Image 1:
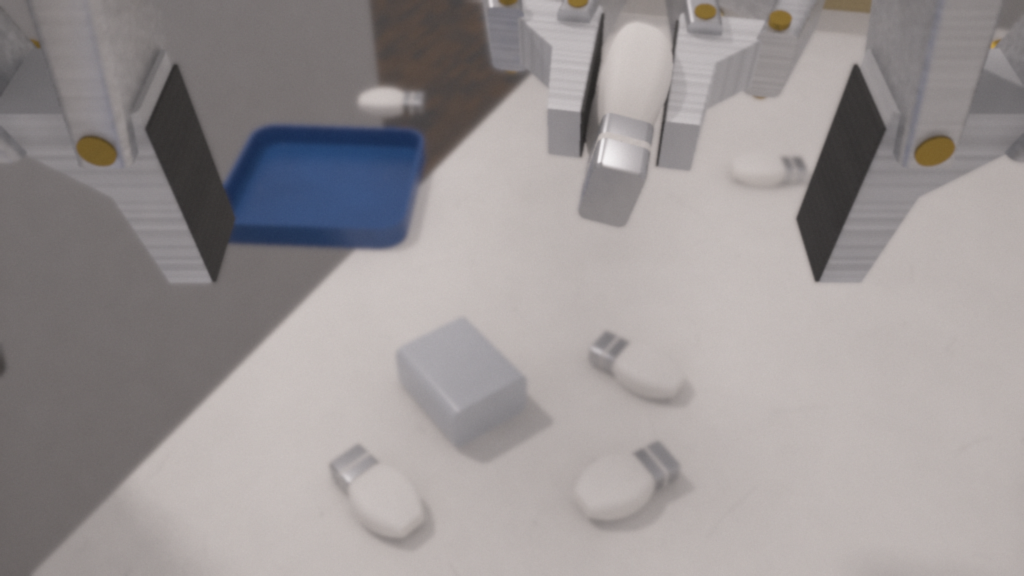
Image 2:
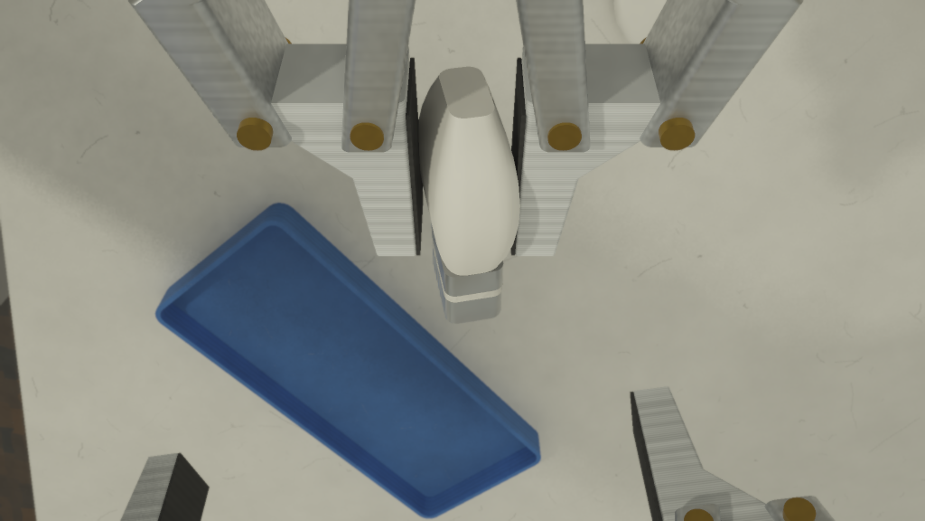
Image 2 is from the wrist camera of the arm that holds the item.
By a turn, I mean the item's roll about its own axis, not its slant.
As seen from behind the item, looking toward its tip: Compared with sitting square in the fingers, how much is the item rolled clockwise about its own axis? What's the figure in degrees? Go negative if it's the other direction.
-11
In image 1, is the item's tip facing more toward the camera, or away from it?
toward
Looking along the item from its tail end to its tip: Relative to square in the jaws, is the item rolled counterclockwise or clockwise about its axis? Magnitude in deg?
counterclockwise, 11°
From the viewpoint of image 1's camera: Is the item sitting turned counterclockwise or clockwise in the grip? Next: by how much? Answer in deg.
clockwise, 11°
